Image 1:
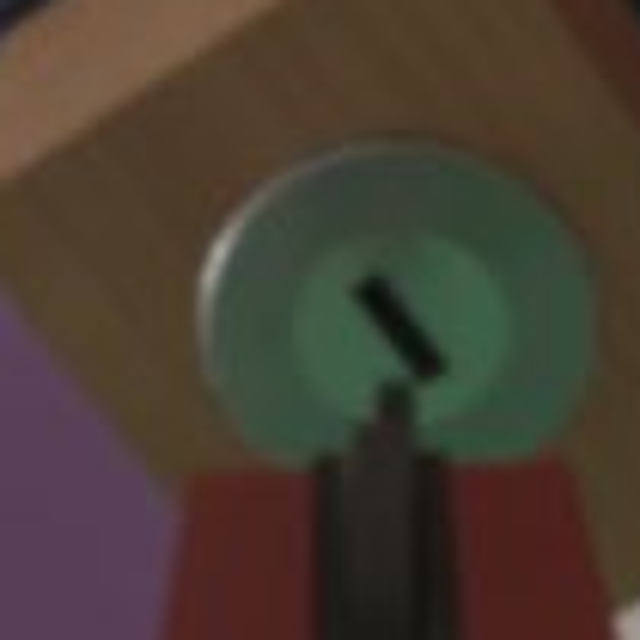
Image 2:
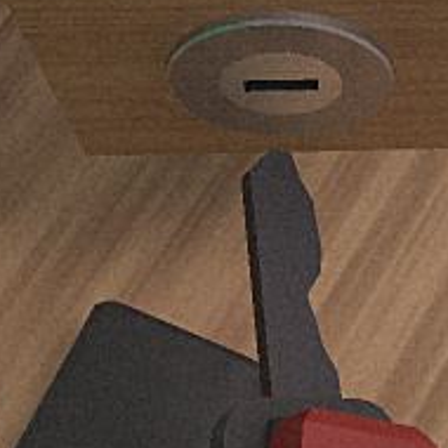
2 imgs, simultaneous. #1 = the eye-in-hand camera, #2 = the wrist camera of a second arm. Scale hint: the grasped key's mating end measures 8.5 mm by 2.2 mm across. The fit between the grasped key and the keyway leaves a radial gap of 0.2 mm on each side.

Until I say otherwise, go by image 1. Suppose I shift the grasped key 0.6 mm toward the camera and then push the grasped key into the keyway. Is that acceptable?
Not yet. Swing the grasped key's tail end 7° away from the camera, pivoting on its tip. Turn it 33° counterclockwise, as seen from its tail end. Then make that move, and guide it straight in.
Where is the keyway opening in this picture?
[400, 329]
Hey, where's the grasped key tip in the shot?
[398, 399]
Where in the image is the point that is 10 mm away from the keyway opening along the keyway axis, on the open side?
[403, 395]
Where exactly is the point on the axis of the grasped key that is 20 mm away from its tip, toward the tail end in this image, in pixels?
[393, 515]
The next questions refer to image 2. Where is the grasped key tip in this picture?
[276, 154]
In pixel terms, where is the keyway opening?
[280, 85]
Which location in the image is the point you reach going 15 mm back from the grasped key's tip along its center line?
[289, 278]
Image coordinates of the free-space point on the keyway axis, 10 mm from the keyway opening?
[279, 160]
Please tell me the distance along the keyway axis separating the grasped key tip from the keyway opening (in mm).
9.5
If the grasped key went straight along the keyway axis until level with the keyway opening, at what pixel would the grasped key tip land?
[277, 82]
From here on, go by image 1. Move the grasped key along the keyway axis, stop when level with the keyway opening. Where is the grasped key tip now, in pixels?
[396, 337]
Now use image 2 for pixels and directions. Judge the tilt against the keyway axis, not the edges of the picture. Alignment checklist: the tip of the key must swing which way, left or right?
right
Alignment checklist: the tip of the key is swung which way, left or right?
left
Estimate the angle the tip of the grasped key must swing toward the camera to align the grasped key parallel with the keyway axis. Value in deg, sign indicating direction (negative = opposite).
-2
